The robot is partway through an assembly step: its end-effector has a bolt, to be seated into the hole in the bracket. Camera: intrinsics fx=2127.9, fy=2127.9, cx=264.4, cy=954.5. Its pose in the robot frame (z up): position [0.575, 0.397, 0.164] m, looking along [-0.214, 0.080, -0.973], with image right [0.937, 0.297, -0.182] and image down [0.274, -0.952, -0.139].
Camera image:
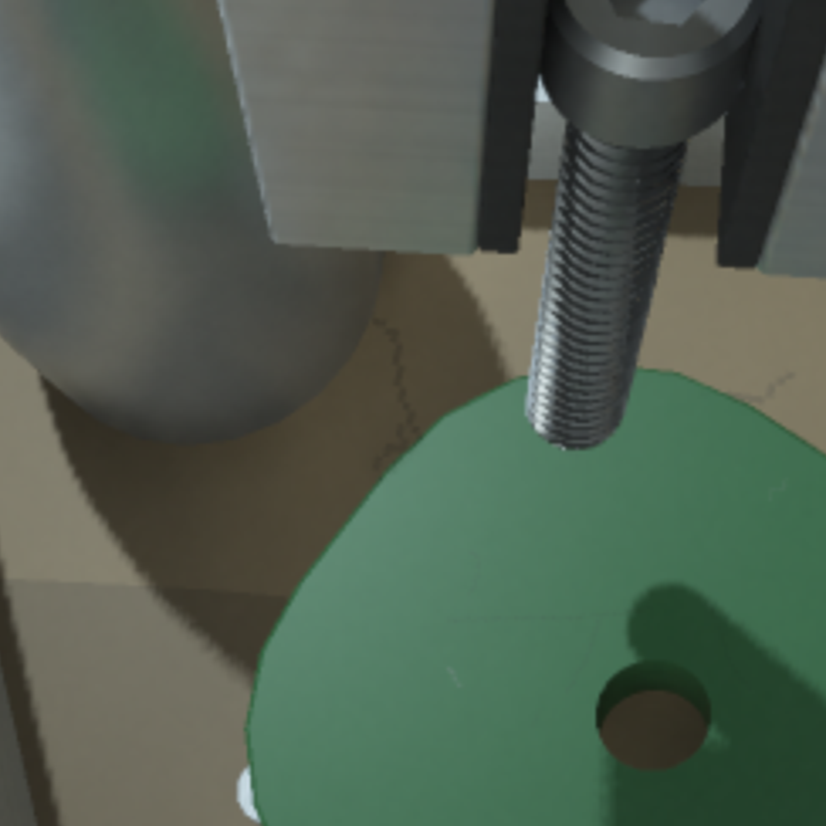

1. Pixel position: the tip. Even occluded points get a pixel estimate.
(575, 407)
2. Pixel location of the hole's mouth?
(653, 715)
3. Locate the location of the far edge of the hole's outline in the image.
(649, 659)
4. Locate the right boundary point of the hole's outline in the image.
(711, 710)
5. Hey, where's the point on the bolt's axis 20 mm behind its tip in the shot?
(609, 225)
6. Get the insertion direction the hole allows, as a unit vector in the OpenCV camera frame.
[0.18, 0.14, 0.97]
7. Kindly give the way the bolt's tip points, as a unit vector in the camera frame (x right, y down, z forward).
[0.05, 0.21, 0.98]
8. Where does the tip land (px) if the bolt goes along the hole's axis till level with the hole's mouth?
(585, 507)
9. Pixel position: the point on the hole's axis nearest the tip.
(651, 641)
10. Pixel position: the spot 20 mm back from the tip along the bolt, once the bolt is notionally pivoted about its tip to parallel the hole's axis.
(559, 254)
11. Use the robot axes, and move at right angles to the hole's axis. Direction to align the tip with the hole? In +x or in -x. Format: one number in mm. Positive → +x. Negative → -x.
8
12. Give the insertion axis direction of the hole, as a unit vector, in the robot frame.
[0.00, 0.00, -1.00]
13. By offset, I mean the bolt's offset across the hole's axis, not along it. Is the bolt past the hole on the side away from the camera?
Yes
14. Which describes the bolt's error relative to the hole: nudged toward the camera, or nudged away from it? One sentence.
It's nudged away from the camera.
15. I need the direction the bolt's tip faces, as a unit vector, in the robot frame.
[-0.10, -0.11, -0.99]
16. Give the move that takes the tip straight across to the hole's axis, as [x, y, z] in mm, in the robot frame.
[8.4, -12.7, 0.0]
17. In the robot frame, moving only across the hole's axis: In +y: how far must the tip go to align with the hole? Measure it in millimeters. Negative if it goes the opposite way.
-13
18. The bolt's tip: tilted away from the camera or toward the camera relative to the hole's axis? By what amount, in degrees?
toward, 4°
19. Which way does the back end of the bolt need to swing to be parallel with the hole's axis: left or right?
left
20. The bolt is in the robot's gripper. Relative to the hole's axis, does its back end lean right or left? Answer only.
right
